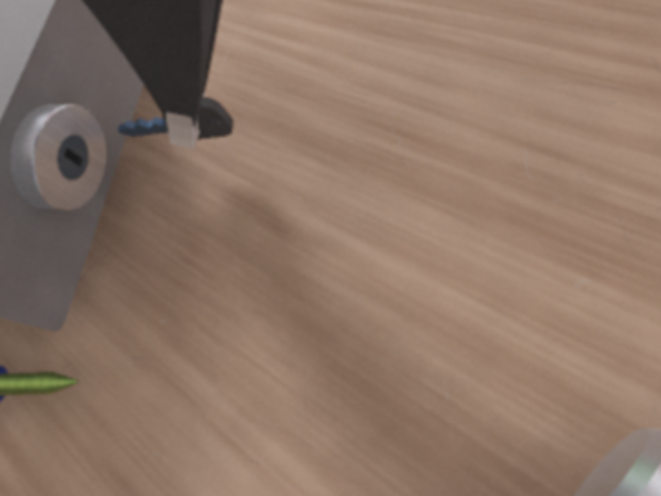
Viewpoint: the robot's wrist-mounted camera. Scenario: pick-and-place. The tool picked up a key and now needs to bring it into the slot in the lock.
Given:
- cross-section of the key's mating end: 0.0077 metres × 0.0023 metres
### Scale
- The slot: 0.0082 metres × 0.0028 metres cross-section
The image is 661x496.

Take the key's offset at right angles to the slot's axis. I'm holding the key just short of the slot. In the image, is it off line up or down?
up
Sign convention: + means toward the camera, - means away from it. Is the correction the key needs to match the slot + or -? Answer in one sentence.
The correction is +.
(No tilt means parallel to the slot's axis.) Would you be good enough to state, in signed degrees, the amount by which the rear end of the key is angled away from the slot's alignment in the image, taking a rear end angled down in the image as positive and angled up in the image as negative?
-7°
